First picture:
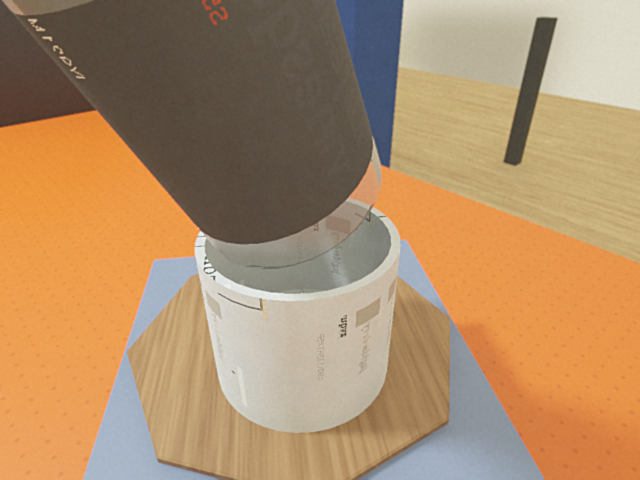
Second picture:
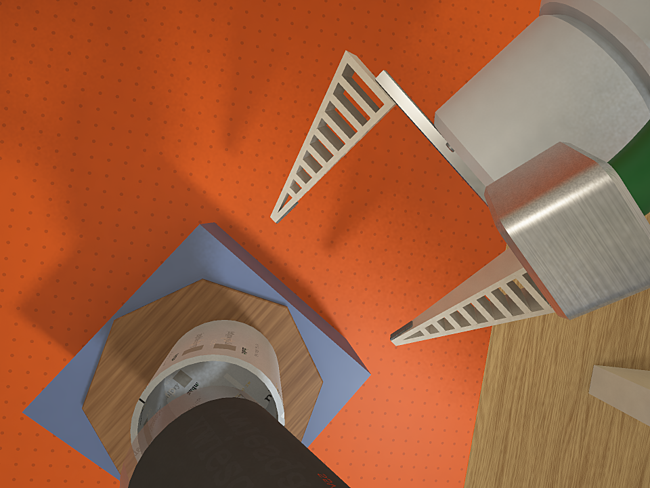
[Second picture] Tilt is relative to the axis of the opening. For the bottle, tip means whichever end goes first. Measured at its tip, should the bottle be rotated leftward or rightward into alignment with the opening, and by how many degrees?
Rightward, 26°
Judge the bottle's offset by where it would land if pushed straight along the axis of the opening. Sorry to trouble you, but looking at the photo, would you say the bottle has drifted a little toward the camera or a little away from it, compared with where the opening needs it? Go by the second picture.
away
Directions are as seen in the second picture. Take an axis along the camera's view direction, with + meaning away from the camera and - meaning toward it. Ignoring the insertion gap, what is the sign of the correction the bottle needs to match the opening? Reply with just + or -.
-
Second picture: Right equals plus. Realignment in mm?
1.4 mm
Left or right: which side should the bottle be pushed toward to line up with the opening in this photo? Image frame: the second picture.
right
